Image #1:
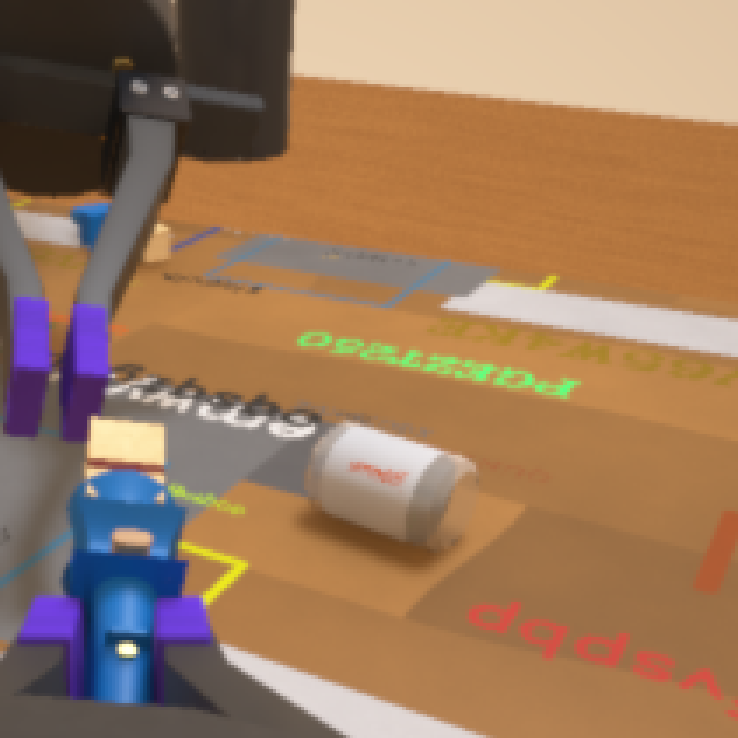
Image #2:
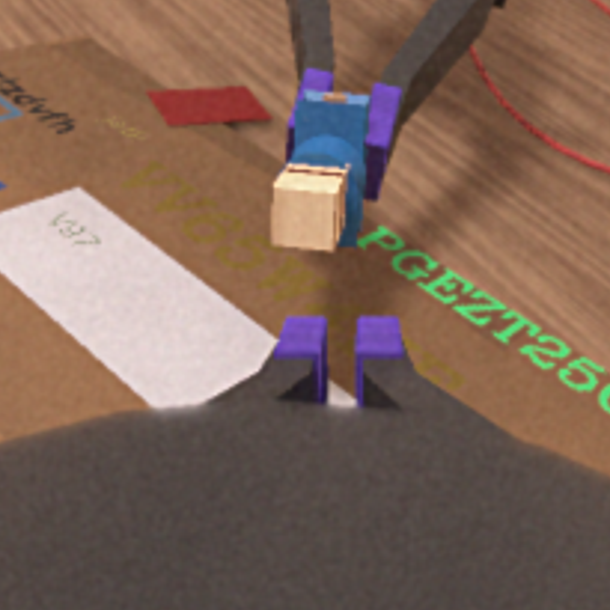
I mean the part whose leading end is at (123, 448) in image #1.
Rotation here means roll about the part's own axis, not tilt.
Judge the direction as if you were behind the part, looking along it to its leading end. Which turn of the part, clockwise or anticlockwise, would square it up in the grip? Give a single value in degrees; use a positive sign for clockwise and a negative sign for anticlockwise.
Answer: -7.4
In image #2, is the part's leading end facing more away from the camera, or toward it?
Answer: Toward
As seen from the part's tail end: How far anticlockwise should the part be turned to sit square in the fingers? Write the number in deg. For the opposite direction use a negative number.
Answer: 7.4
